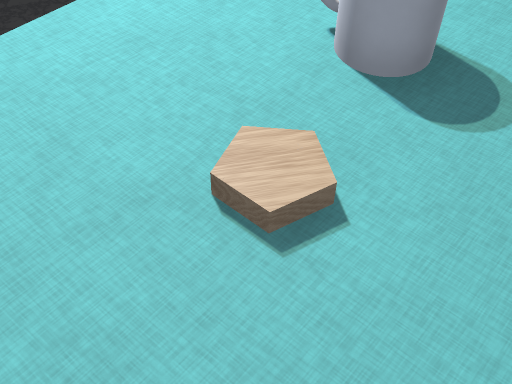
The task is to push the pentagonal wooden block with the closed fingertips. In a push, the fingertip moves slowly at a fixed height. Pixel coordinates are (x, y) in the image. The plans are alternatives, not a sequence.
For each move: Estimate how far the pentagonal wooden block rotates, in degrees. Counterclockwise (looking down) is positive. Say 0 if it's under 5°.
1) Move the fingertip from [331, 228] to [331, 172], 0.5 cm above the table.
31
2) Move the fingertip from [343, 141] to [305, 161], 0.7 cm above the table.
0
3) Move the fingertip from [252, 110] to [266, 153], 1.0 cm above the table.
0
